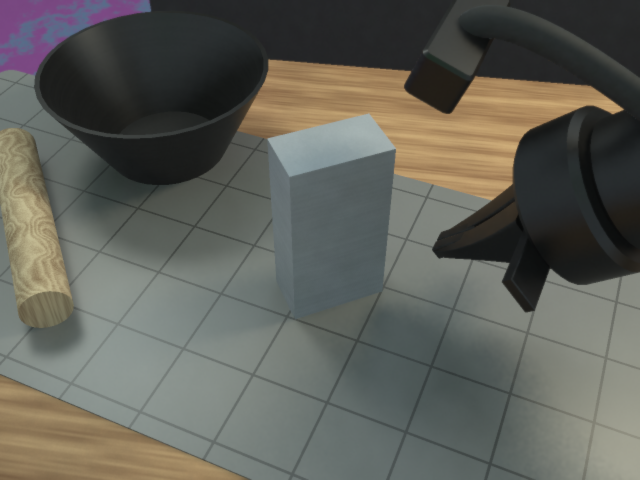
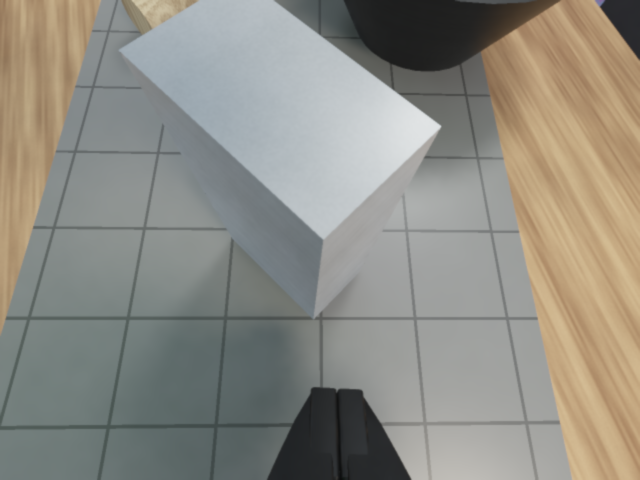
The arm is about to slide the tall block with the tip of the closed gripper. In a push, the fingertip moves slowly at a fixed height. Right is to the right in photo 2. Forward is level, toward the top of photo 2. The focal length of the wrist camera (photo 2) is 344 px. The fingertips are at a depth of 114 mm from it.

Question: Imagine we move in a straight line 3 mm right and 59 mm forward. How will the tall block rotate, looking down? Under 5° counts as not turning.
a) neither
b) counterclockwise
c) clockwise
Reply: b
